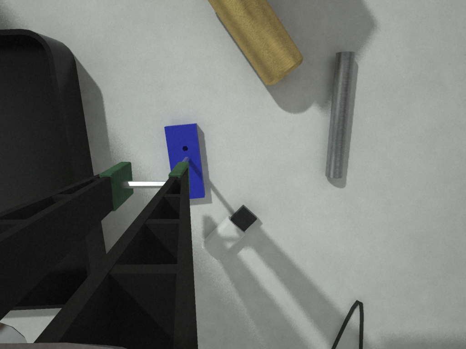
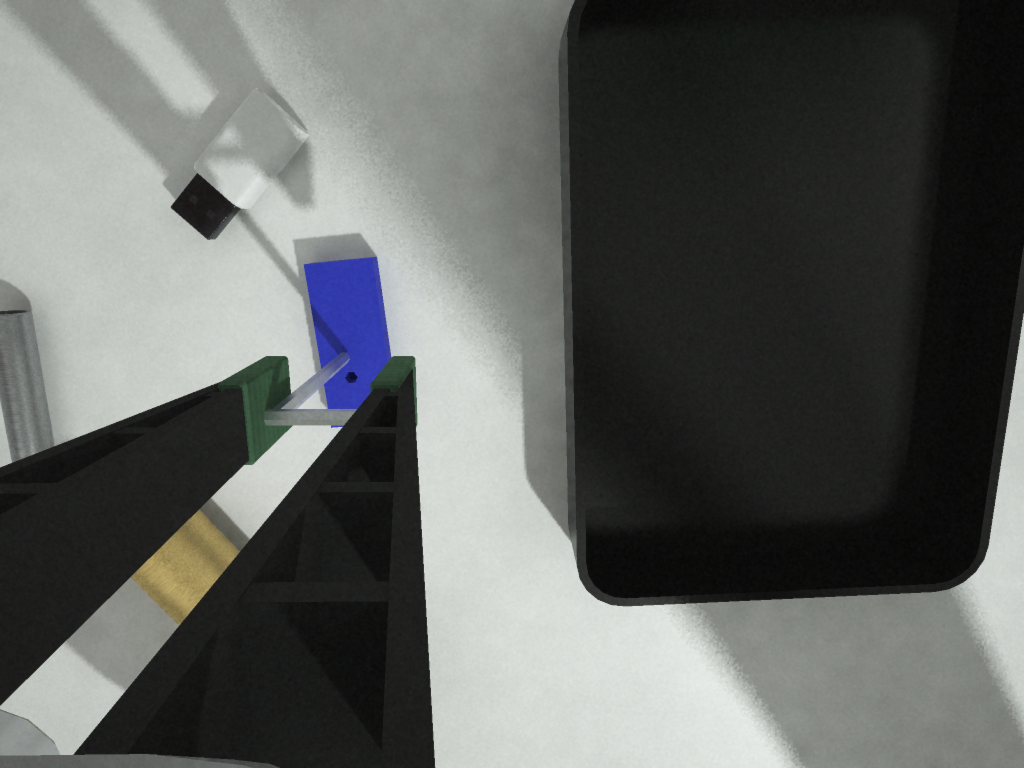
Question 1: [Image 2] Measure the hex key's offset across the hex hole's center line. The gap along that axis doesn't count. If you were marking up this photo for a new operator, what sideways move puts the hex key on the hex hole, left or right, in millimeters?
Right, 1.0 mm

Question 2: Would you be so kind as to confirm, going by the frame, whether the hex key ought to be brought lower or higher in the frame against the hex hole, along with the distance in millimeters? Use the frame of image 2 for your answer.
Lower, 5.8 mm

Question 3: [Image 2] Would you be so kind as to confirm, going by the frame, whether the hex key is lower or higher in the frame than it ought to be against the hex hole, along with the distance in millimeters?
Higher, 5.8 mm

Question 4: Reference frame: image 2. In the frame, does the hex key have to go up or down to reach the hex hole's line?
It has to go down in the frame.
